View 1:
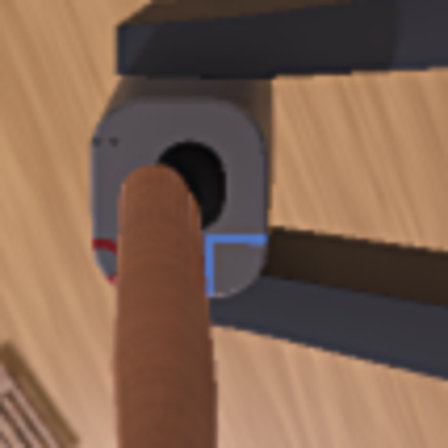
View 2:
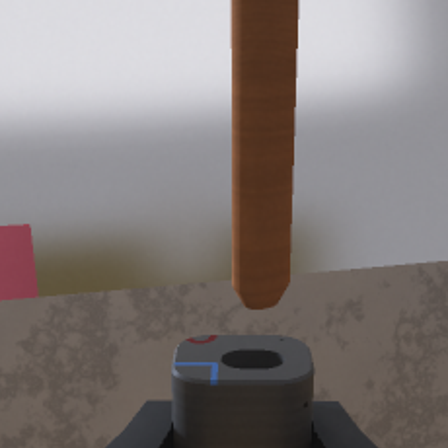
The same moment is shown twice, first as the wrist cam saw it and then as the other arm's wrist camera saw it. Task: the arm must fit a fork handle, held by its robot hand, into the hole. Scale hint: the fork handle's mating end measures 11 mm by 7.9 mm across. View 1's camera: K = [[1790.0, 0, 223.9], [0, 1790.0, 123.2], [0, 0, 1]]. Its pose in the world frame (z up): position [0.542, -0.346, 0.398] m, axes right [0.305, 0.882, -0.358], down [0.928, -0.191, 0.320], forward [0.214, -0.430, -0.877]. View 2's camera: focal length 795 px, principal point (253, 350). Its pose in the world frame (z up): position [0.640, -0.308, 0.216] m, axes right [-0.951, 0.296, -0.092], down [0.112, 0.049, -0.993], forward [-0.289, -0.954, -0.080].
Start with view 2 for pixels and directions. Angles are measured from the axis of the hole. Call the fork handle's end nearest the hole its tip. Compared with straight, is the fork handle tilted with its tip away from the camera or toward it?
It's tilted with its tip away from the camera.
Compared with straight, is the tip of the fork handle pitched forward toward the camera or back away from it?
The tip is pitched back away from the camera.
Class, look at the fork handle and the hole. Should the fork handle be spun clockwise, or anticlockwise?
clockwise
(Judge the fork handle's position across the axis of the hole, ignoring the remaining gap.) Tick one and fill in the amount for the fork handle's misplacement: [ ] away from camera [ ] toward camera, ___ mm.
Away from camera, 3.0 mm
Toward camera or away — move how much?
3.0 mm toward the camera.
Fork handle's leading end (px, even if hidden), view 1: (160, 197)
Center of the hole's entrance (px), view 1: (190, 186)
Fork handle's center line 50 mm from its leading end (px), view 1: (164, 345)
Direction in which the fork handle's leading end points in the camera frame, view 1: [-0.04, -0.24, 0.97]
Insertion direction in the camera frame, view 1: [0.05, -0.24, 0.97]
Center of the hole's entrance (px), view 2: (252, 359)
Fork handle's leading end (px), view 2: (260, 303)
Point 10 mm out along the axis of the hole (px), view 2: (253, 308)
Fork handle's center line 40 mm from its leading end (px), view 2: (264, 79)
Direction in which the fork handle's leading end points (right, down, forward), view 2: [-0.01, 0.88, 0.47]
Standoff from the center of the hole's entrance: 10.0 mm
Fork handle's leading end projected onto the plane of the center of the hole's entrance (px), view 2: (260, 353)
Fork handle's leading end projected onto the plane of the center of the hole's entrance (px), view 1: (166, 175)
